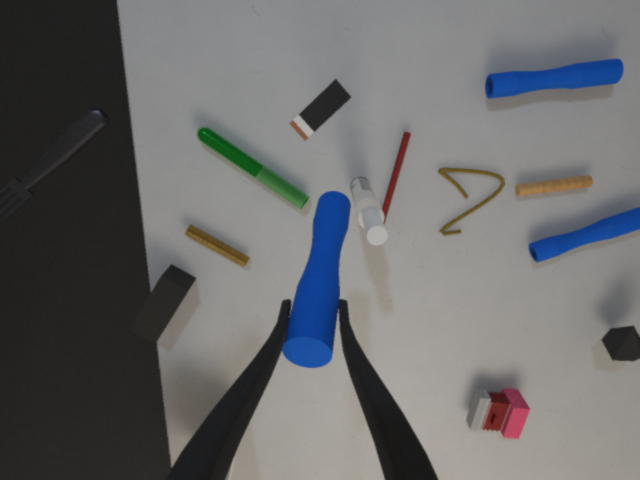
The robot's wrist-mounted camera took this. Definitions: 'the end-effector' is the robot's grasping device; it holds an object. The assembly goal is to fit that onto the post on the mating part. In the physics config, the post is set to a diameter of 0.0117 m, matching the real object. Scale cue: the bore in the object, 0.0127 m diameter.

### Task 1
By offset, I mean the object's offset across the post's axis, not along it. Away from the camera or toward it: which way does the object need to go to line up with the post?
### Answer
away
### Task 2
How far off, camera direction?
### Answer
26 mm too close to the camera.
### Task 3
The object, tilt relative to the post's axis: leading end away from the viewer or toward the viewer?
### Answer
toward
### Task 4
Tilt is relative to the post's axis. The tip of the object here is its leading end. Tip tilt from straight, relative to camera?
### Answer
16° toward the camera.
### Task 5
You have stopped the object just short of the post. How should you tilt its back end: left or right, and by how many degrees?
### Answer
Right, 11°
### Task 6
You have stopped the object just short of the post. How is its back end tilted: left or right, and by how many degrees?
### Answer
Left, 11°
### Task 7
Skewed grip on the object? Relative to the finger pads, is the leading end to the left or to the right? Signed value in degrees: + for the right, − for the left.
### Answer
7
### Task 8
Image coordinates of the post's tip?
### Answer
(377, 235)
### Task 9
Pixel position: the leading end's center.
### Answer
(334, 204)
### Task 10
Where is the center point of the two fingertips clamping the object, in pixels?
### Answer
(314, 303)
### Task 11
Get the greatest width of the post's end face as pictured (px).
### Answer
21 px
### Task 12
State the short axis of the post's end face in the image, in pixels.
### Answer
19 px
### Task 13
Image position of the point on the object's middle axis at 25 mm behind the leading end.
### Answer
(328, 234)
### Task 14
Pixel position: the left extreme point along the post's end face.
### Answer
(367, 238)
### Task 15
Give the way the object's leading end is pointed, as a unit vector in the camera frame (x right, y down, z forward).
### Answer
[0.12, -0.62, 0.78]
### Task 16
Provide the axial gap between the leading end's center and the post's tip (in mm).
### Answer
10 mm
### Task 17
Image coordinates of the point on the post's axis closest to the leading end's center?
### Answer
(379, 242)
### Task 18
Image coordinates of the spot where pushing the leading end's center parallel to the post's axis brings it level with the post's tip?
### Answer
(333, 199)
